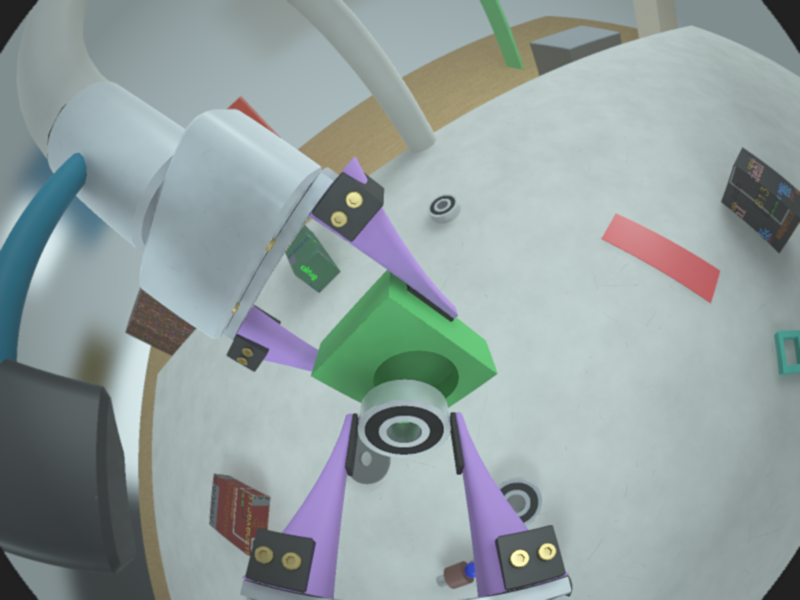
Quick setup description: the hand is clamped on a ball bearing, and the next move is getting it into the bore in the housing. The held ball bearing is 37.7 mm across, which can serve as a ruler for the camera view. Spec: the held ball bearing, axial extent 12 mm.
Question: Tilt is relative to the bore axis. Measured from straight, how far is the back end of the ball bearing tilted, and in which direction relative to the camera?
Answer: 7°, toward the camera
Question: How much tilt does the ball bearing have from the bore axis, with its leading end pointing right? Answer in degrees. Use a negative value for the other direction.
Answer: 0
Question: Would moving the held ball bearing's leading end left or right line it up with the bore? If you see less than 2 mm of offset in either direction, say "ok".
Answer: right
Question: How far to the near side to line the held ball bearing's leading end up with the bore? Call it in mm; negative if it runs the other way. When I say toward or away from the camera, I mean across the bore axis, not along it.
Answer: +6
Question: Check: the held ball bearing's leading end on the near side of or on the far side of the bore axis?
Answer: far side
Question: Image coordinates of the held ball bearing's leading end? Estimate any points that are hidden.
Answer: [404, 412]
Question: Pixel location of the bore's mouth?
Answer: [416, 382]
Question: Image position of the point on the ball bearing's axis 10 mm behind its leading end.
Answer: [404, 429]
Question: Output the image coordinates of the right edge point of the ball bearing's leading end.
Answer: [447, 410]
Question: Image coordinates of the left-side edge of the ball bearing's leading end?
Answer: [360, 413]
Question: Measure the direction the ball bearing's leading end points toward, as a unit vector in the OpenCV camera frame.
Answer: [0.00, -0.42, 0.91]
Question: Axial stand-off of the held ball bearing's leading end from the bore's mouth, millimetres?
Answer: 12 mm
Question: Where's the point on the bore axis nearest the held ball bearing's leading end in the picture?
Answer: [417, 402]
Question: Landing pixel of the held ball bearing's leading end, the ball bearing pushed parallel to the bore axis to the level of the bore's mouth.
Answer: [403, 392]
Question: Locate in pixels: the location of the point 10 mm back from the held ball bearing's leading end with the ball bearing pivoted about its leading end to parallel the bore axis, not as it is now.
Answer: [404, 431]
